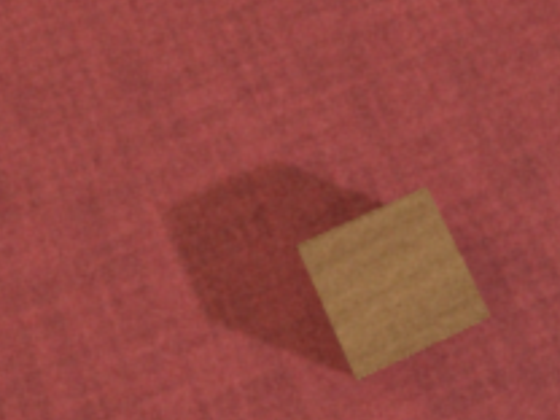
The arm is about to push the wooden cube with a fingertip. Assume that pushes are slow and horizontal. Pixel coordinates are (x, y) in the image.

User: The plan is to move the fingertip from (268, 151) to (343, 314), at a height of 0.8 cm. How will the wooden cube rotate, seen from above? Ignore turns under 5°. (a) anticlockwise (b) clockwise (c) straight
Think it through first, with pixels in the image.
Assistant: In the image, it goes mostly down.
The center of mass is at (390, 288).
The push's line passes left of the center of mass.
Pushing down, left of the center of mass, turns it counterclockwise.
Answer: a
